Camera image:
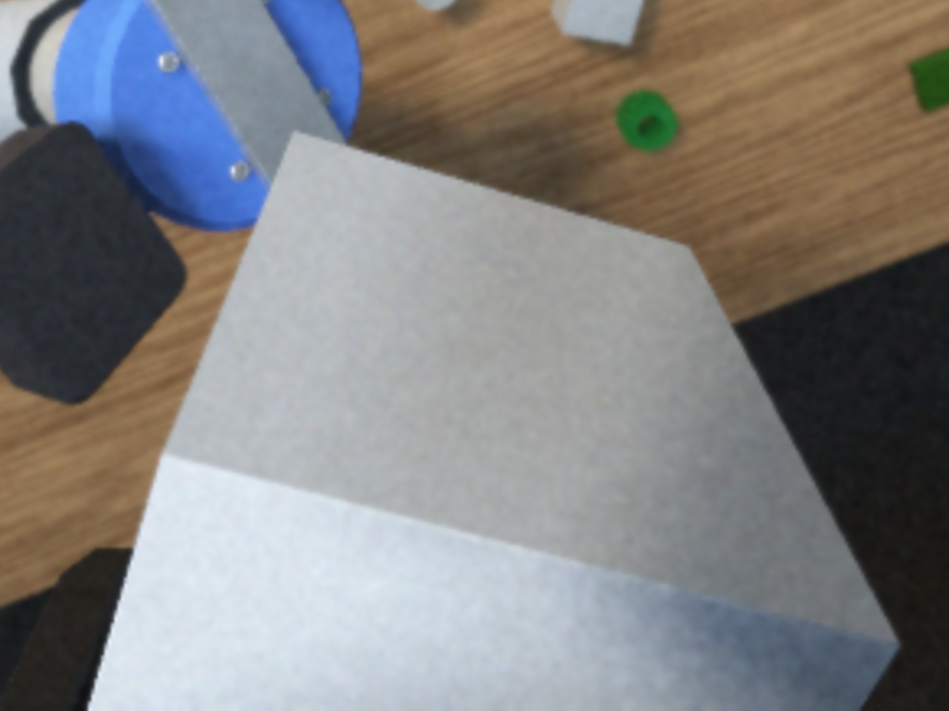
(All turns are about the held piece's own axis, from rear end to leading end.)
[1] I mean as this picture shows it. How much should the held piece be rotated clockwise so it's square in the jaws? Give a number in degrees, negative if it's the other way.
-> -18
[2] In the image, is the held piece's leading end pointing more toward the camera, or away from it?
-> Away
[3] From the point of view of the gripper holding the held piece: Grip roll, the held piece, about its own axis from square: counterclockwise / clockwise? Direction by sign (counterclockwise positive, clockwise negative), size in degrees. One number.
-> -18
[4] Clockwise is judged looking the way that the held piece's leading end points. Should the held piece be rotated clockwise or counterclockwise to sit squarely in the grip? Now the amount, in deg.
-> 18 degrees counterclockwise
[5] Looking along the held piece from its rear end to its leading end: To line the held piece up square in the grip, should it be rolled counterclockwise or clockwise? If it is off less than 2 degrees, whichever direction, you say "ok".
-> Counterclockwise
